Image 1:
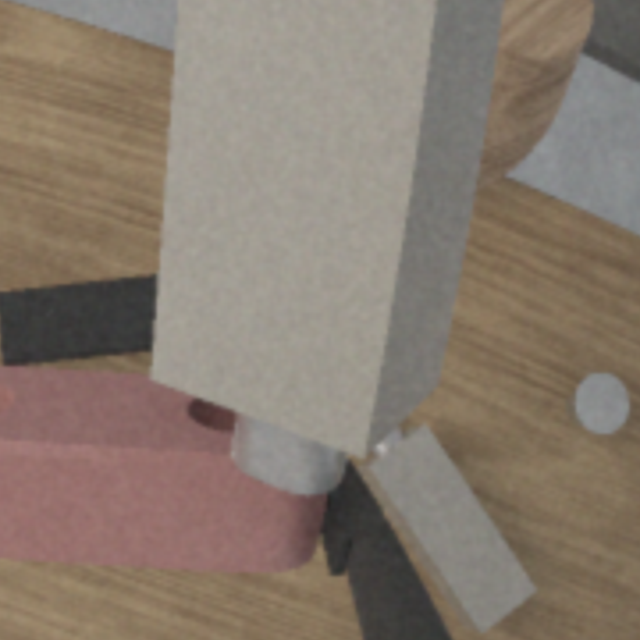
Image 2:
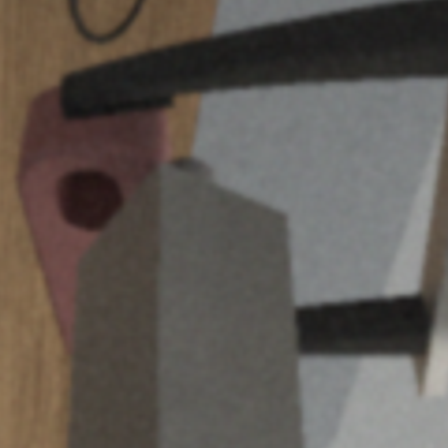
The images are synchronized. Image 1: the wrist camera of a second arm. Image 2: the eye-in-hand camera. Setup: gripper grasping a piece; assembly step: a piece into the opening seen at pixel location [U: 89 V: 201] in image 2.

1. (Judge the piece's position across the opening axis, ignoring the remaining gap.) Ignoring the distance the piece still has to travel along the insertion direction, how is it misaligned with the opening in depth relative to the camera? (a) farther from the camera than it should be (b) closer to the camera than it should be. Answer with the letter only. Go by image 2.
b
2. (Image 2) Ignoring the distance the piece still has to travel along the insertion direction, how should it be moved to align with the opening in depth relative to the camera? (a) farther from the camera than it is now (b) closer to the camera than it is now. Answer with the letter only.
a
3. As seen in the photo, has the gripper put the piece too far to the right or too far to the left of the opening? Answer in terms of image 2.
It has put it too far to the right.
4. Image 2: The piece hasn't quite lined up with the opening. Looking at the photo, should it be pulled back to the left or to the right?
It should be pulled back to the left.
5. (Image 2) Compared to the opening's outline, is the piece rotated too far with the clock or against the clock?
with
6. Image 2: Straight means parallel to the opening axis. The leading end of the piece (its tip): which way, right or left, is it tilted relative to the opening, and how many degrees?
Left, 1.6°
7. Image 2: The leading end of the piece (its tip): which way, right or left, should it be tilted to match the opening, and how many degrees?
Right, 1.6°
